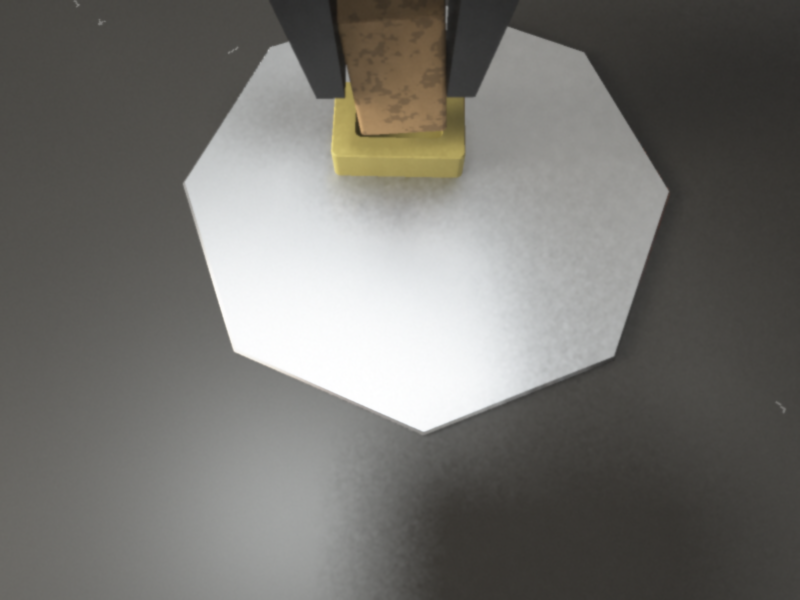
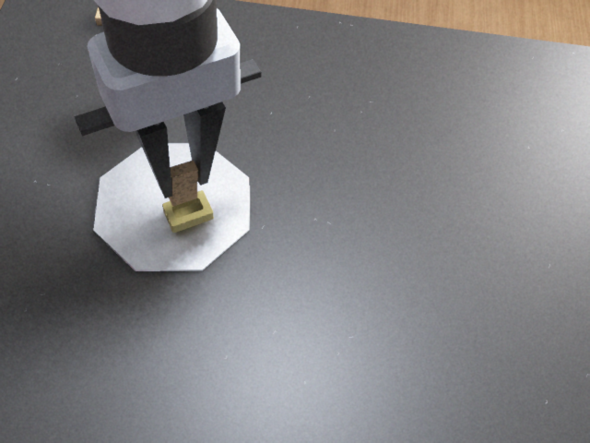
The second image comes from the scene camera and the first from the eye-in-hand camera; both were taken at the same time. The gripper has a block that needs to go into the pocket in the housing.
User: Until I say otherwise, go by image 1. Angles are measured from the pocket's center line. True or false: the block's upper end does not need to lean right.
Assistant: false
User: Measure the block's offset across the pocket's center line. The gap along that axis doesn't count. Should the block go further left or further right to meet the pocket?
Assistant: left
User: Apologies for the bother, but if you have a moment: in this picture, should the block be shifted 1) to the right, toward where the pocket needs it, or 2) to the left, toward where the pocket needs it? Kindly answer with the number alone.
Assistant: 2
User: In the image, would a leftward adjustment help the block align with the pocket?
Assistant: Yes
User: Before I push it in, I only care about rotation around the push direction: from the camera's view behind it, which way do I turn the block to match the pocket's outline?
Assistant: Clockwise
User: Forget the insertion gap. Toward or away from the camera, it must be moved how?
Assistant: Away from the camera
